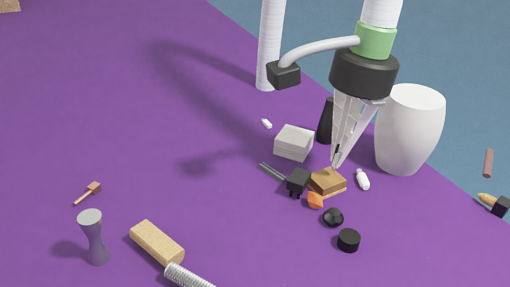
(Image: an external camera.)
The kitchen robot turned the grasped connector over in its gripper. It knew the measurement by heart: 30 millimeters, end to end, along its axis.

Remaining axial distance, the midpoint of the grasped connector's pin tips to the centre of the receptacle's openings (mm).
9.4 mm
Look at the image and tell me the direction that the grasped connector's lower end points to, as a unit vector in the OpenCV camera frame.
[-0.15, 0.85, 0.51]
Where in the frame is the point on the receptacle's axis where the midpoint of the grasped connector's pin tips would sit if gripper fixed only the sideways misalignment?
(328, 168)
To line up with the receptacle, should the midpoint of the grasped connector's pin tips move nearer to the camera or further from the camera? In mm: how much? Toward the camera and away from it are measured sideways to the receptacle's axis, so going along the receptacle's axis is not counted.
Can't tell exactly from this view: somewhere between 1.0 mm nearer and 10.0 mm further. I'd look again from closer, or from another side.
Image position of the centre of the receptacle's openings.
(327, 173)
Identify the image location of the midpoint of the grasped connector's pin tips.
(333, 171)
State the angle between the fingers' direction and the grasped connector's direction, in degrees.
0 degrees
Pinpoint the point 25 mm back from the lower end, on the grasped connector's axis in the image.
(337, 157)
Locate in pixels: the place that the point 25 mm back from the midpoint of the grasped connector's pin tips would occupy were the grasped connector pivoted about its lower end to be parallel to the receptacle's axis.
(336, 157)
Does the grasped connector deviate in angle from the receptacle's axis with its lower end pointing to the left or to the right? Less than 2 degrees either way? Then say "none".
Left
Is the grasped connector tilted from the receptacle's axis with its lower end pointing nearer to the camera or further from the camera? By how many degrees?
Nearer, 6 degrees
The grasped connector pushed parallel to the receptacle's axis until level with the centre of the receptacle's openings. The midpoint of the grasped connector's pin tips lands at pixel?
(332, 175)
